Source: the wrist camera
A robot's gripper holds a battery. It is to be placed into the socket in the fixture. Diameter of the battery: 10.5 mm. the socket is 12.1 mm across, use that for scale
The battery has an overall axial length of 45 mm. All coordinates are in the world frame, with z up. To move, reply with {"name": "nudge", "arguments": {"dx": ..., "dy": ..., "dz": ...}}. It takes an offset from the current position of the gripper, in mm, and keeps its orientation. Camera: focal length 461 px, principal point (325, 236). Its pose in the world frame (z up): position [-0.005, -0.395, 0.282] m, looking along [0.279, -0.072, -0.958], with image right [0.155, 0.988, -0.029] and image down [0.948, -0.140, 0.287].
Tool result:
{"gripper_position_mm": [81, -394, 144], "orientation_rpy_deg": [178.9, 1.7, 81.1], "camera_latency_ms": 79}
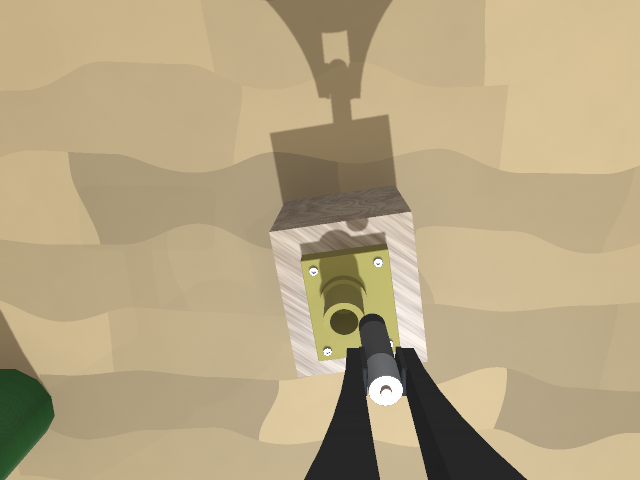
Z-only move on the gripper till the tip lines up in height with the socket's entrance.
{"name": "nudge", "arguments": {"dx": 0, "dy": 0, "dz": -13}}
